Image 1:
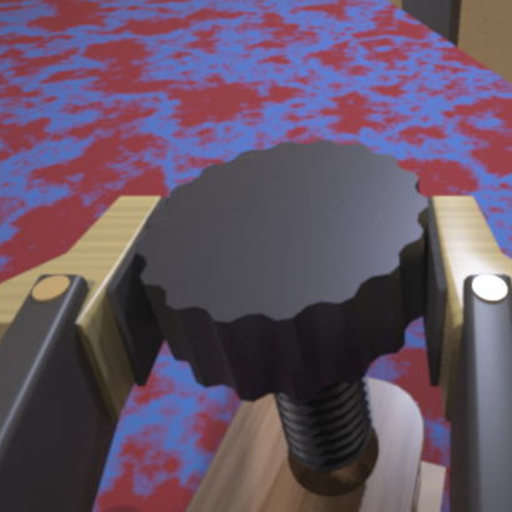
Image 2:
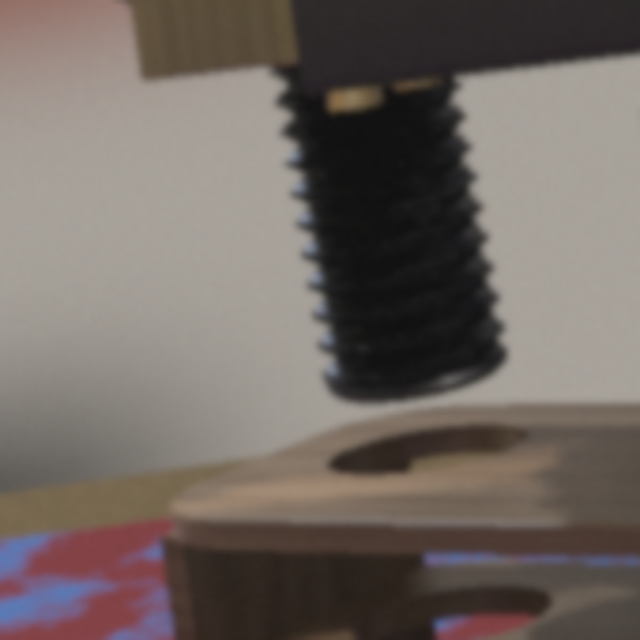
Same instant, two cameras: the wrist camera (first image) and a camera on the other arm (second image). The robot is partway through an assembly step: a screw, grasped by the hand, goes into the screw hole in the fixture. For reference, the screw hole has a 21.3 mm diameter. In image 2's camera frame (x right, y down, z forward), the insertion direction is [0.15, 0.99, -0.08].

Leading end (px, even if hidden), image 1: (330, 429)
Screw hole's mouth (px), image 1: (333, 447)
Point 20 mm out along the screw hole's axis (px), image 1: (330, 391)
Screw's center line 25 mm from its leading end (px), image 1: (314, 353)
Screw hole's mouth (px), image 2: (427, 449)
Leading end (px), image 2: (418, 376)
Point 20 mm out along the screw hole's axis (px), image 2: (398, 256)
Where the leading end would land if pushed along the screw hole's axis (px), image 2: (429, 449)
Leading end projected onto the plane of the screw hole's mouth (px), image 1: (331, 449)
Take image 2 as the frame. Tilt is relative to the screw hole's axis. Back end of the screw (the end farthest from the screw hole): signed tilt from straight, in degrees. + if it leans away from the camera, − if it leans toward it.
-5°
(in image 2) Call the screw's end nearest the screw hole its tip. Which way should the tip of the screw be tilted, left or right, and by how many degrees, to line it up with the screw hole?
Left, 2 degrees
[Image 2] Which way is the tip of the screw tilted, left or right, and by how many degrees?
Right, 2 degrees
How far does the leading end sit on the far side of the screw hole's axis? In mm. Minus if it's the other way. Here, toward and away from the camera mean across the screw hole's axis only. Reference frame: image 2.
-0.6
